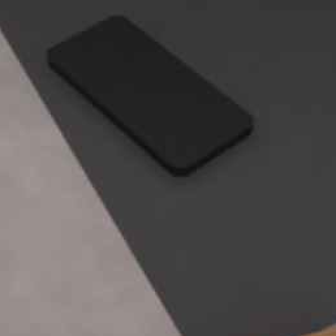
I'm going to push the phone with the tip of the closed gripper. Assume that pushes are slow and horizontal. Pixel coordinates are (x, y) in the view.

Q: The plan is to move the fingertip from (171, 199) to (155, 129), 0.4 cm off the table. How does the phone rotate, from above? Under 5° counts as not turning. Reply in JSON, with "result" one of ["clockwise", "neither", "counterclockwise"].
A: {"result": "counterclockwise"}
